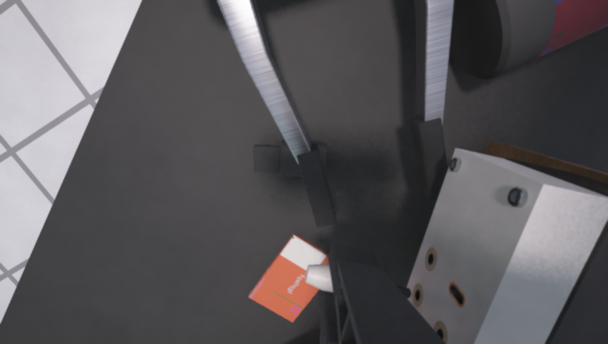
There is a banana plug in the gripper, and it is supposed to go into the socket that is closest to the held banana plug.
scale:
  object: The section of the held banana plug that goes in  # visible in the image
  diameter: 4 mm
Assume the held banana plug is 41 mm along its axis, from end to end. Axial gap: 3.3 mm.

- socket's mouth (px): (417, 295)
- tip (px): (409, 293)
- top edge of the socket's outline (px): (418, 289)
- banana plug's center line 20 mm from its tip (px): (360, 283)
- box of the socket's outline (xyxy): [415, 289, 420, 300]
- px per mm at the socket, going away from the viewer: 1.2
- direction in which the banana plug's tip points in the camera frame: [0.98, 0.21, 0.06]
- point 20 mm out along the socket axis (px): (368, 285)
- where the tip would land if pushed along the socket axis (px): (417, 295)
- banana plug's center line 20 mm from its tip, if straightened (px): (360, 284)
